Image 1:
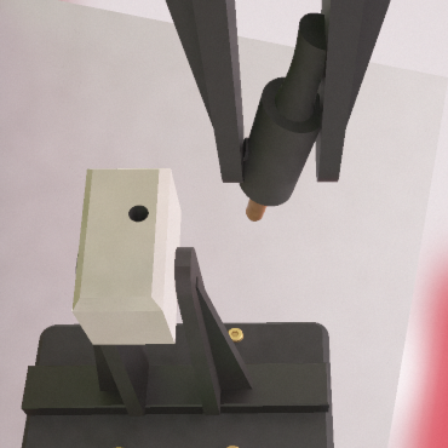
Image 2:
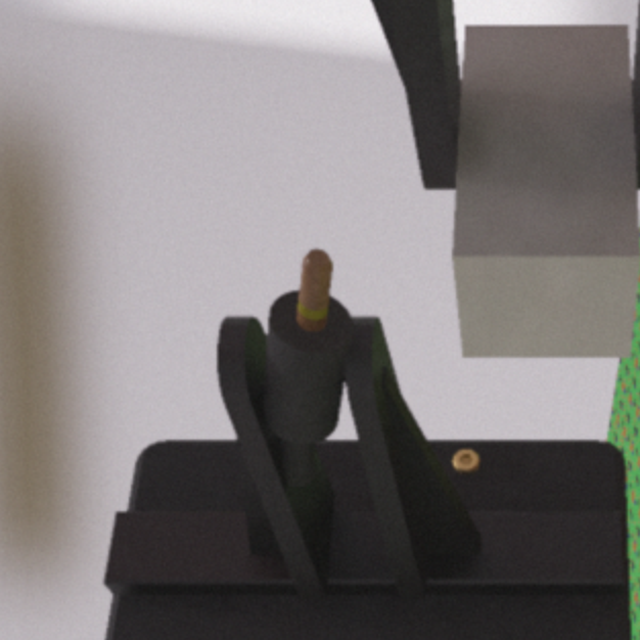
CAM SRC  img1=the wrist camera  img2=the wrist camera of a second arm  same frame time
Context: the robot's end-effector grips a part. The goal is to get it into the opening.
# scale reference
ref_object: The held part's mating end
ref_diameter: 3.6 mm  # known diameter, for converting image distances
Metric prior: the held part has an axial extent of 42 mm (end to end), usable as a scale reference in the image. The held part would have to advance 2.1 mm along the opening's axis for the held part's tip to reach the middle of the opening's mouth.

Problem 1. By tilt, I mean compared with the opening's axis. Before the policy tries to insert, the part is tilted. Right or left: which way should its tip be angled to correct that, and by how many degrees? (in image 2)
Left, 16 degrees

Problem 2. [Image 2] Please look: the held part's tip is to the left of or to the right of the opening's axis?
Left

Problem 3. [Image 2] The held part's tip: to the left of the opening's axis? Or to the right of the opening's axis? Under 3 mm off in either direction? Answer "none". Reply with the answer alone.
Left
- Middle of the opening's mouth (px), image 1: [138, 213]
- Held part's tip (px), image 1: [253, 215]
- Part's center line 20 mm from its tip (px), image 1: [279, 144]
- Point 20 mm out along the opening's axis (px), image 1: [112, 137]
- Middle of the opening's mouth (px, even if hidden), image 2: [518, 227]
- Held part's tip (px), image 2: [318, 257]
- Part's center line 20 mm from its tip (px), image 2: [305, 371]
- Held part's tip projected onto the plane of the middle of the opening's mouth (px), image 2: [315, 242]
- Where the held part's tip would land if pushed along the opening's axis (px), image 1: [253, 222]

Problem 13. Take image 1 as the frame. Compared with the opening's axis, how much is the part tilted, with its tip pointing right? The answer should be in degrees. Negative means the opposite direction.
-15
